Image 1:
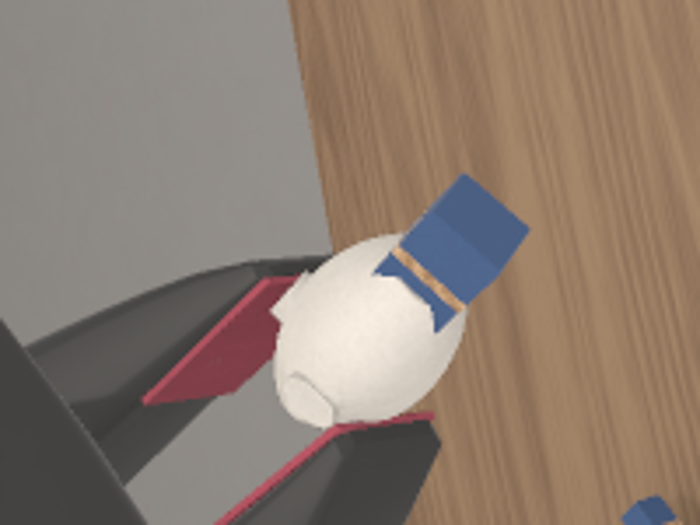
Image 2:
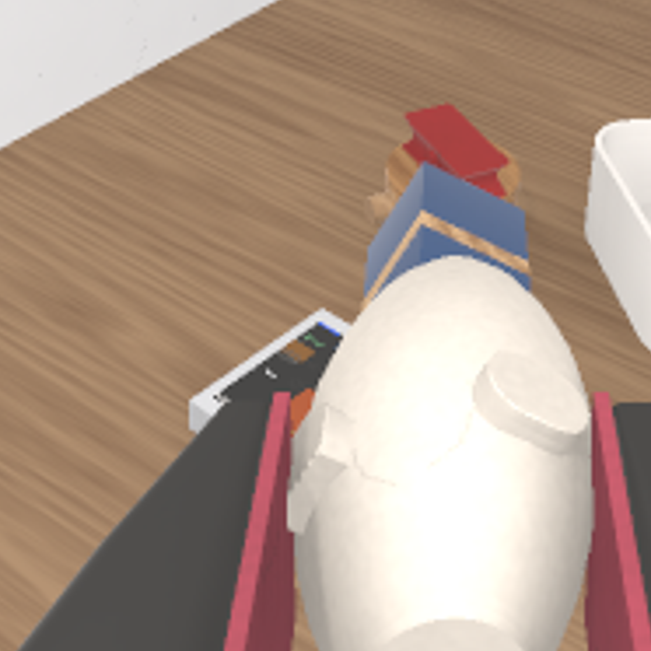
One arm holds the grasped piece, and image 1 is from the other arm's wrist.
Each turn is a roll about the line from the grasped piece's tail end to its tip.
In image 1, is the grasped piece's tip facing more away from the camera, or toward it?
toward
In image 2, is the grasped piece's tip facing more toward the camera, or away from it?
away
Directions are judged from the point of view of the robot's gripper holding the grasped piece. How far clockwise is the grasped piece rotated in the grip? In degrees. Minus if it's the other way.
29
